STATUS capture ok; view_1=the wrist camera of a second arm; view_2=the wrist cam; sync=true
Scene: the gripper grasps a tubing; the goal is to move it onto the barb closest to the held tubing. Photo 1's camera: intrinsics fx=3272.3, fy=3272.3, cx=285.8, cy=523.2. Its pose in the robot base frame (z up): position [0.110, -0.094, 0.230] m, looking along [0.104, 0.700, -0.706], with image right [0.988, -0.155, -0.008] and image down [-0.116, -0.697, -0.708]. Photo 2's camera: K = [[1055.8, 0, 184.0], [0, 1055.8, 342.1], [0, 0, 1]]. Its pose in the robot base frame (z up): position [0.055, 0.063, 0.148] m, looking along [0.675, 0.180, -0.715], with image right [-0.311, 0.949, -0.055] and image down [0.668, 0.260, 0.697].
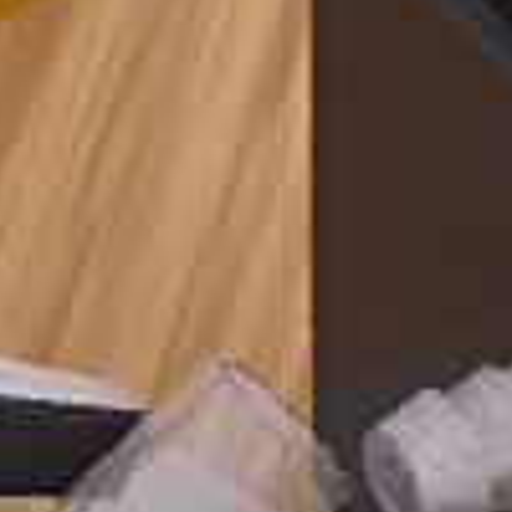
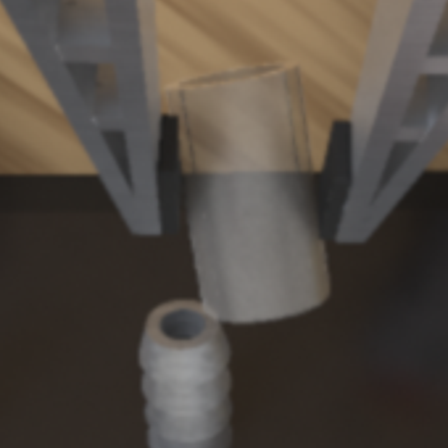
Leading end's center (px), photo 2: [266, 301]
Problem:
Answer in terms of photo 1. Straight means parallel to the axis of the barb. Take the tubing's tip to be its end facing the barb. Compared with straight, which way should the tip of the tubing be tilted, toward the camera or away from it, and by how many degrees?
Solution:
Away from the camera, 13°
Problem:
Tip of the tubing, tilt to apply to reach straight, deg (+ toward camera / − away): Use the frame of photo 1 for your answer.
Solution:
-13°
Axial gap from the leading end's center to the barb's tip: 3.9 mm
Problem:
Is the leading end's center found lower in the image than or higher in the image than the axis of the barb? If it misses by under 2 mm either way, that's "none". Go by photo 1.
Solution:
Higher
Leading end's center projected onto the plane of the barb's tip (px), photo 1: [325, 404]
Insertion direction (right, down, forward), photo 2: [0.05, 0.72, 0.70]
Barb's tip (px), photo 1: [395, 484]
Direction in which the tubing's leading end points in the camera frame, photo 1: [0.70, -0.70, 0.12]
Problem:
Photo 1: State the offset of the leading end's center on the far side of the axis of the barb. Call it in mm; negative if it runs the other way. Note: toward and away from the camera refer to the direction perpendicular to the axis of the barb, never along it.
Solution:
7.3
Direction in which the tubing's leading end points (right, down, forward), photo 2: [0.17, 0.93, 0.33]
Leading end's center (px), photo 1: [283, 421]
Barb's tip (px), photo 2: [182, 324]
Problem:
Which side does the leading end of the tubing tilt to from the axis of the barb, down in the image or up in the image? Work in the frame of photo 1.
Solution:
Up
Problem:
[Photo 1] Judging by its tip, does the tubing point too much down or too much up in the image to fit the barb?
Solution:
up
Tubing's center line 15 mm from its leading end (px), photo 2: [248, 184]
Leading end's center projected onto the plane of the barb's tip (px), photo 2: [266, 324]
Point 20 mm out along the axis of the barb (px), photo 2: [173, 198]
